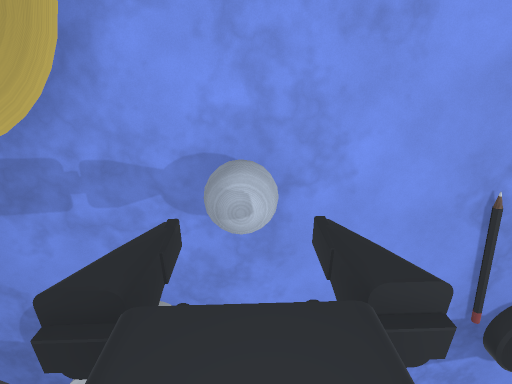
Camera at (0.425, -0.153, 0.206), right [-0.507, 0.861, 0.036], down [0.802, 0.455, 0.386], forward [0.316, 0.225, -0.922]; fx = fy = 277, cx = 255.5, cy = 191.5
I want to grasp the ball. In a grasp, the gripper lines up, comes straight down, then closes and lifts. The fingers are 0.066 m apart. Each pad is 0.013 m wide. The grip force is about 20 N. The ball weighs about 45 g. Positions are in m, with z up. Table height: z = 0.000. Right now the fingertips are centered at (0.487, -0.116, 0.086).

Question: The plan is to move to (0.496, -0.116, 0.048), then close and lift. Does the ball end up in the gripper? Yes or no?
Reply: No
